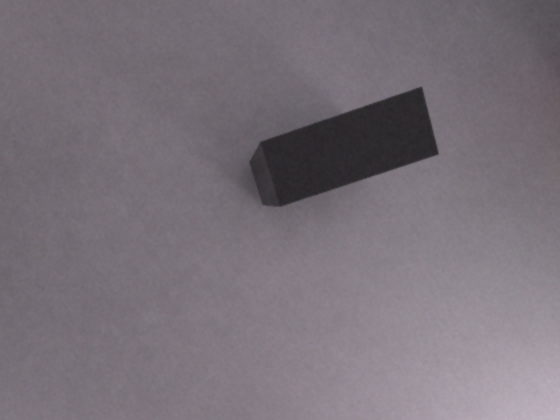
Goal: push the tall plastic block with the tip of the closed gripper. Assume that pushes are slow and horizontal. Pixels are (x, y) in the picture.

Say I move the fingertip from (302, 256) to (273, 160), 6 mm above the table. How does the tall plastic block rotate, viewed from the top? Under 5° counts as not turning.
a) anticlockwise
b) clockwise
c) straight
b
